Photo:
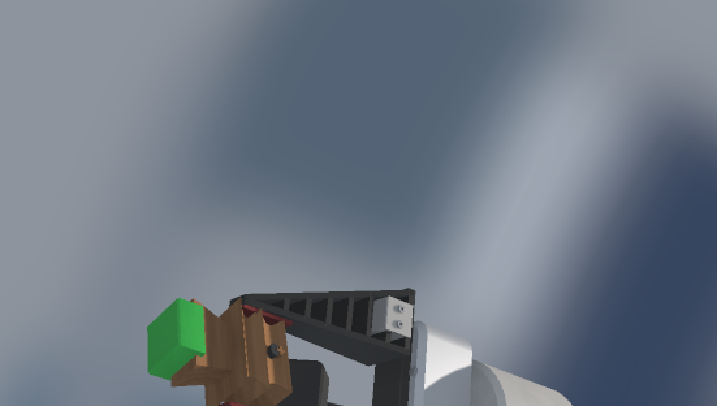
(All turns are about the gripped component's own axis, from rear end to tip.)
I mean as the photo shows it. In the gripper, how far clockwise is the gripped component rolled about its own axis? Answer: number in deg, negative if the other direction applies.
-20
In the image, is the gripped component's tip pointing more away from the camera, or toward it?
toward
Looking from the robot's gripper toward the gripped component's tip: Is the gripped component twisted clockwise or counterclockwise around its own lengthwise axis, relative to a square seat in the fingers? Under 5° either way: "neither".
clockwise
